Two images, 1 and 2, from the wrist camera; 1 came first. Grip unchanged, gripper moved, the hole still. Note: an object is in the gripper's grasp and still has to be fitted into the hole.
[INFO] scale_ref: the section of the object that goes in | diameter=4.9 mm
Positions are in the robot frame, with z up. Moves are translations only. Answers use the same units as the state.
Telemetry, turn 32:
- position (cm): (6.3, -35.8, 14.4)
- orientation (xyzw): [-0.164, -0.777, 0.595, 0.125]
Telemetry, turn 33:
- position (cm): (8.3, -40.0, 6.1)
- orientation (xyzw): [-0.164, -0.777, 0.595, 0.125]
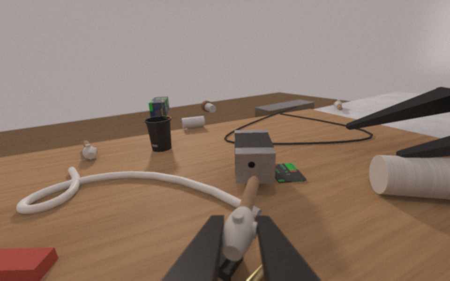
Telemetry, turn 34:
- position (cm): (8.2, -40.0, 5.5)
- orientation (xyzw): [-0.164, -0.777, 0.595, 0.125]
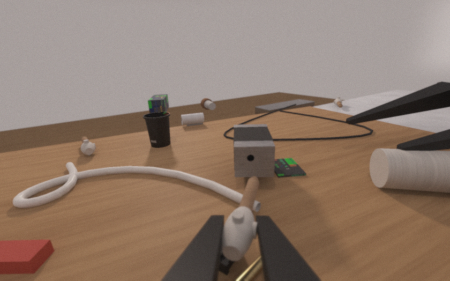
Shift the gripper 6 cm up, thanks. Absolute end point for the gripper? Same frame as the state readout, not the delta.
(8.2, -40.0, 11.5)
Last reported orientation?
[-0.164, -0.777, 0.595, 0.125]
